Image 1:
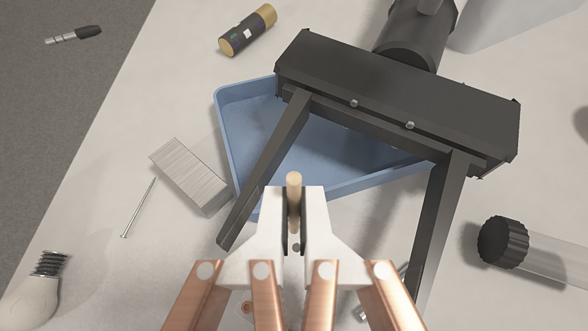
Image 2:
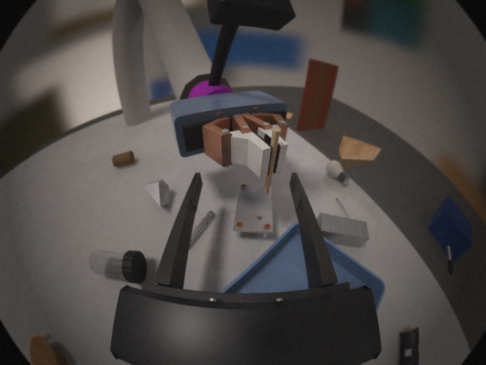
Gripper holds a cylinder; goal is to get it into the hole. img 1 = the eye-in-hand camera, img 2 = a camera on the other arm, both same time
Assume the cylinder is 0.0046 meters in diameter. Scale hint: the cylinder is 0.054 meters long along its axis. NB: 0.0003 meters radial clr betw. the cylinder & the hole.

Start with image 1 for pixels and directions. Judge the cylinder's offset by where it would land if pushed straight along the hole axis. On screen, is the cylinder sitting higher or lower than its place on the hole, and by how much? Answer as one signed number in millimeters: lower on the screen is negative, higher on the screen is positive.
+1.0 mm
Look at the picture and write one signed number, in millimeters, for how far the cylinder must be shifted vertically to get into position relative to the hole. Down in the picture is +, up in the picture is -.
+1.0 mm
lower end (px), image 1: [294, 229]
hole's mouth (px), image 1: [296, 247]
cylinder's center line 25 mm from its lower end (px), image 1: [294, 211]
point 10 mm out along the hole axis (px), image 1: [296, 243]
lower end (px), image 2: [266, 192]
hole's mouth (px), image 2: [259, 217]
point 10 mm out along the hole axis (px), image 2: [260, 211]
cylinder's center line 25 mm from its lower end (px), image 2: [270, 167]
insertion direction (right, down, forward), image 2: [-0.04, 0.72, 0.69]
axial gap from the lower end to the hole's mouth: 35.0 mm
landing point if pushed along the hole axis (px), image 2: [261, 218]
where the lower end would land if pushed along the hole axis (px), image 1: [294, 245]
